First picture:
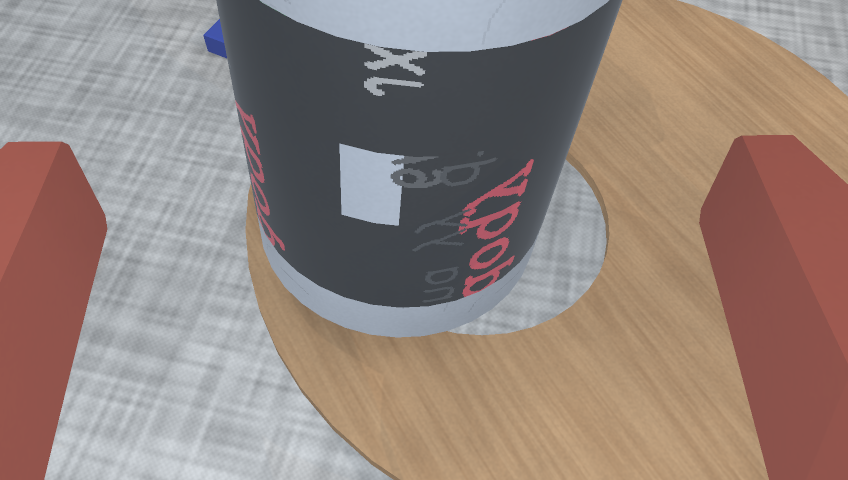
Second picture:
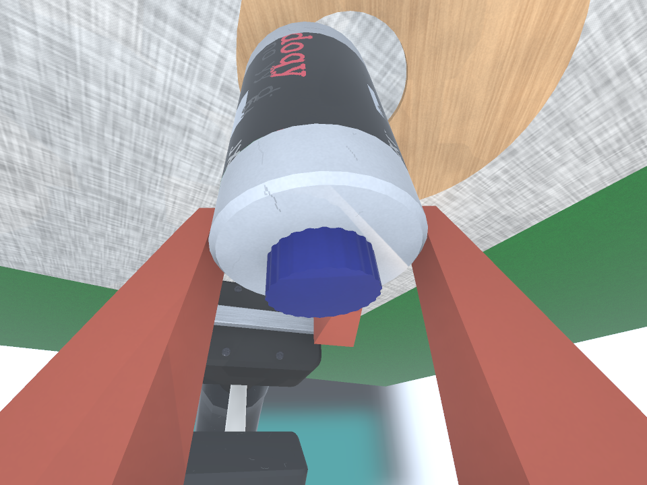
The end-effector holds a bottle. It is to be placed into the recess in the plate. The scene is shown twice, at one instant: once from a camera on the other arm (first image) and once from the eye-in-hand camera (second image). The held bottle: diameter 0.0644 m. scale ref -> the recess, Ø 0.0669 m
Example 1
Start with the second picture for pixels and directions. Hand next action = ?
Swing the bottle's tail end 3 deg left, pivoting on its leading end. Move the bottle 20.3 mm right and 1.6 mm to the far side. Then guide it straight in.

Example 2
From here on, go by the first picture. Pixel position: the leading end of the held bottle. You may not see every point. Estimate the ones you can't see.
(398, 218)

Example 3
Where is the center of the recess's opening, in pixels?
(475, 215)

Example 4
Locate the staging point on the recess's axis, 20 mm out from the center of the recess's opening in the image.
(481, 164)

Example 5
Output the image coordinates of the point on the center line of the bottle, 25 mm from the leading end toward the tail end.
(403, 149)

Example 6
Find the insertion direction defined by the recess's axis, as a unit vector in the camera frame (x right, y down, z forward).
[-0.01, 0.56, 0.83]

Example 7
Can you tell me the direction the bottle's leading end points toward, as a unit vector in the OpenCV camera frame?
[-0.07, 0.56, 0.83]

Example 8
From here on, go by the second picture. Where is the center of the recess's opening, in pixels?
(345, 90)

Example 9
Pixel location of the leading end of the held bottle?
(307, 97)

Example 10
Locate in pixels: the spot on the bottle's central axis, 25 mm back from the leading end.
(309, 123)

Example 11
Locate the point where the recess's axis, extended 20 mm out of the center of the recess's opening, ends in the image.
(347, 108)

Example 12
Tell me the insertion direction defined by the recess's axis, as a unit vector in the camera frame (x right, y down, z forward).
[-0.02, -0.79, 0.61]

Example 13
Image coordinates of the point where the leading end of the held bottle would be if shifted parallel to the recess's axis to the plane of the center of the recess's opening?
(307, 90)

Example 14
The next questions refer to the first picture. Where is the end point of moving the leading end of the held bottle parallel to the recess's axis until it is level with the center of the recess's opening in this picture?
(398, 238)

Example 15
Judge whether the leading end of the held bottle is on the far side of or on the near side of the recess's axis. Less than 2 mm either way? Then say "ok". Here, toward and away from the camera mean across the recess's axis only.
Near side

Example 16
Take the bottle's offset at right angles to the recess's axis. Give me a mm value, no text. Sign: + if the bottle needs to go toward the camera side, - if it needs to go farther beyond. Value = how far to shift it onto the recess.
-7.9

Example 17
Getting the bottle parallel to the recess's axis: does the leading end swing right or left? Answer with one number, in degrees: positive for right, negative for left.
4

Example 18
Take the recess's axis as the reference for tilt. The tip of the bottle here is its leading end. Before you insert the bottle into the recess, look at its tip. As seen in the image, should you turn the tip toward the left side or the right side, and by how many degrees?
The right side, 4 degrees
